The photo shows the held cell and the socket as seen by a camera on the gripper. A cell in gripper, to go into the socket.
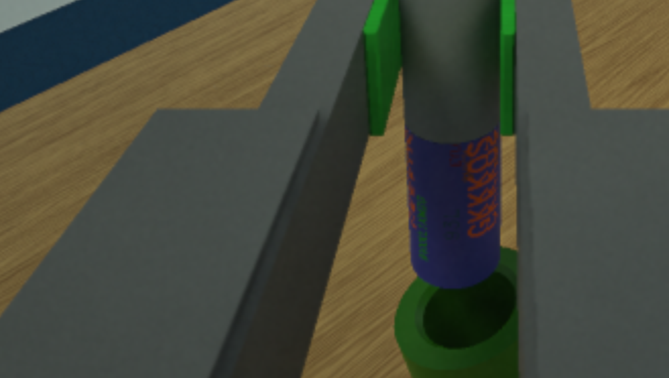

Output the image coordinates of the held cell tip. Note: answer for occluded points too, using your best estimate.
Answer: (455, 255)
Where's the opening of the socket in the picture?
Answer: (467, 302)
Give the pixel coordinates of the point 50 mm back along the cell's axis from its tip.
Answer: (451, 37)
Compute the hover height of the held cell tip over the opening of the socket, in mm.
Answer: 8 mm
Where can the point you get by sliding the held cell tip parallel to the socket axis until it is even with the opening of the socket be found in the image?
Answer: (466, 286)
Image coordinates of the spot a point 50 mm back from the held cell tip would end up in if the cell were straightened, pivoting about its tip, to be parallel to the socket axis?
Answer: (380, 46)
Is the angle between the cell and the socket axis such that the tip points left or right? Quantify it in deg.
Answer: left, 14.2 degrees
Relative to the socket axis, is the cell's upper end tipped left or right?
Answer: right
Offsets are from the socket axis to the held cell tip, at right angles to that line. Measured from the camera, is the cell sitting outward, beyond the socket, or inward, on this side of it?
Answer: Outward
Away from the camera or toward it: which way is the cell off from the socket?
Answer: away
